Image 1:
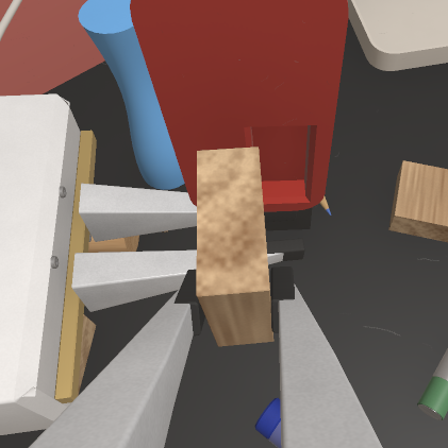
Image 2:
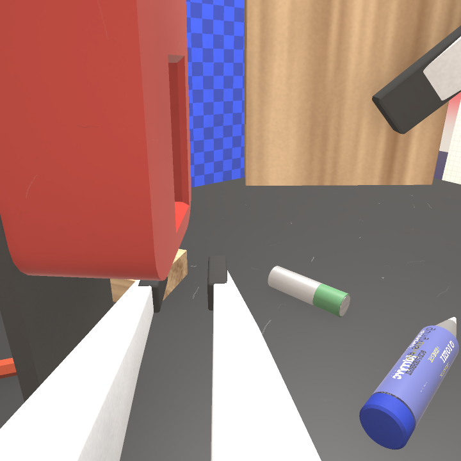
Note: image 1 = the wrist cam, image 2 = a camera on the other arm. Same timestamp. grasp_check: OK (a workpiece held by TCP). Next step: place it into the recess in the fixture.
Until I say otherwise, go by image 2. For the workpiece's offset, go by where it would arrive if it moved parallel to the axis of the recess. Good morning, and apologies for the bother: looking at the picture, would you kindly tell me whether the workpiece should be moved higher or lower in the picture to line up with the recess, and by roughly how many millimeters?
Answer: Lower, by 13.8 mm
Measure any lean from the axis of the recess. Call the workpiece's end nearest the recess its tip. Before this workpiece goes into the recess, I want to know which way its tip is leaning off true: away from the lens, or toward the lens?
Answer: Toward the lens
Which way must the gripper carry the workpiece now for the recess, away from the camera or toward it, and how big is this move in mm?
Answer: Away from the camera, 18.3 mm.
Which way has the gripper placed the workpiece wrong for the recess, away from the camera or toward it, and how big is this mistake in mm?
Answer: Toward the camera, 18.3 mm.
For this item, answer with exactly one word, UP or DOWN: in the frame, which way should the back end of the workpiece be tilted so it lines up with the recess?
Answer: DOWN
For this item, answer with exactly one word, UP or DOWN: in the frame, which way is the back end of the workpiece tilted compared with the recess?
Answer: UP
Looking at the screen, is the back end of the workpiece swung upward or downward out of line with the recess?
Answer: upward
